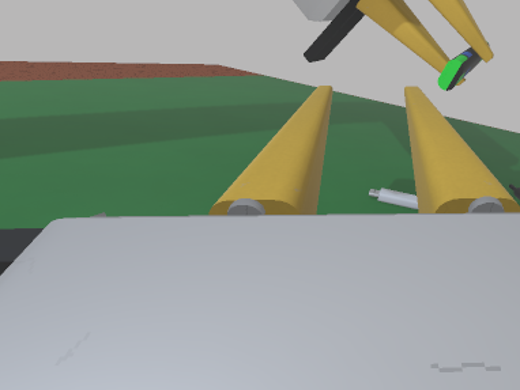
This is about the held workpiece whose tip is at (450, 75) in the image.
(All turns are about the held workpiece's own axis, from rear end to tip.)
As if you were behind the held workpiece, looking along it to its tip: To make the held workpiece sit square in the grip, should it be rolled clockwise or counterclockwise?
Counterclockwise
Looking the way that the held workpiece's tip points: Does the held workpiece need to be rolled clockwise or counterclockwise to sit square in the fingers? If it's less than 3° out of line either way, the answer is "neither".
Counterclockwise
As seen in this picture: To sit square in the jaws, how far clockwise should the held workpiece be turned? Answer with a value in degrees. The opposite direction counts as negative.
18
